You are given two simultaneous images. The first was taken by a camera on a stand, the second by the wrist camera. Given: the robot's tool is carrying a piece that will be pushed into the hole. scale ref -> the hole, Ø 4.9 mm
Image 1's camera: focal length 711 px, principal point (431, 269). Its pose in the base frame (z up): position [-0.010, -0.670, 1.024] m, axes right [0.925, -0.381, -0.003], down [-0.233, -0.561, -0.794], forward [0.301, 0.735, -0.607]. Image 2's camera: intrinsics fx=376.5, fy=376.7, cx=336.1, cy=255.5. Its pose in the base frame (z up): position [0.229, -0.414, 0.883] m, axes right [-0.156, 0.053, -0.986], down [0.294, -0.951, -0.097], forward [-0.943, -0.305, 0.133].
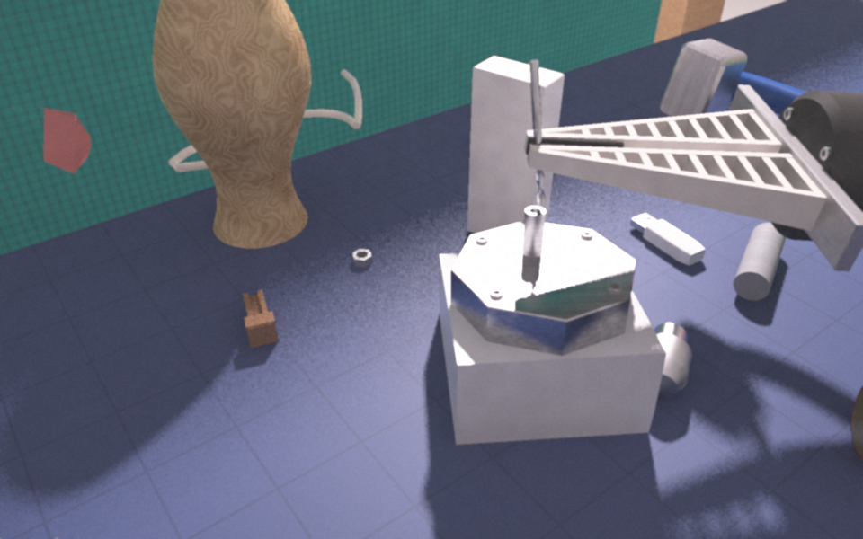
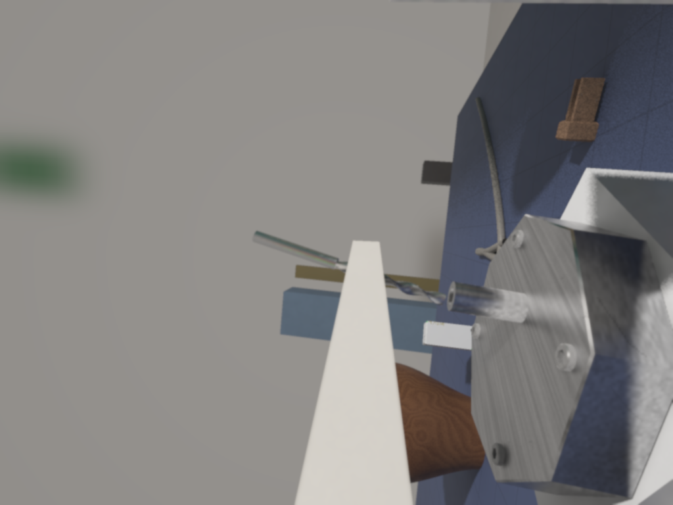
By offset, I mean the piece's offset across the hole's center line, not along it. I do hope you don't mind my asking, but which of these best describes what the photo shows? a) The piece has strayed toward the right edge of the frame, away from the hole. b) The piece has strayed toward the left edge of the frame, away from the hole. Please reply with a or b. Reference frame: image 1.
a
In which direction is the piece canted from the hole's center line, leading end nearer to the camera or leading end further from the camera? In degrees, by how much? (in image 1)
Nearer, 6°
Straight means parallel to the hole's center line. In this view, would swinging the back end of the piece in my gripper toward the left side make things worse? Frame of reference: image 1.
Yes
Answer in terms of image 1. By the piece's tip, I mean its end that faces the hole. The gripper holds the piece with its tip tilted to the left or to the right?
The tip is tilted to the right.
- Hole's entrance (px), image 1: (535, 210)
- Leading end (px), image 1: (541, 205)
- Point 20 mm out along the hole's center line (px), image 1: (538, 166)
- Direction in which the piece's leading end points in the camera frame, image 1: [0.11, 0.89, 0.43]
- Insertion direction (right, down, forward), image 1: [0.01, 0.84, 0.54]
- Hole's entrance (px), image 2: (451, 296)
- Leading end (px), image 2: (443, 300)
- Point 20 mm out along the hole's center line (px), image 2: (382, 284)
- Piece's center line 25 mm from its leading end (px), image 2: (360, 272)
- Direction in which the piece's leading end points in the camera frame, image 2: [0.94, 0.32, -0.09]
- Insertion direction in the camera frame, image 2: [0.98, 0.17, -0.08]
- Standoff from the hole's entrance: 2.2 mm
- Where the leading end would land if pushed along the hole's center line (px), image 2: (451, 301)
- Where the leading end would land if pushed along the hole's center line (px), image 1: (541, 210)
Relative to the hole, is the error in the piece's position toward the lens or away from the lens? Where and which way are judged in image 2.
Toward the lens
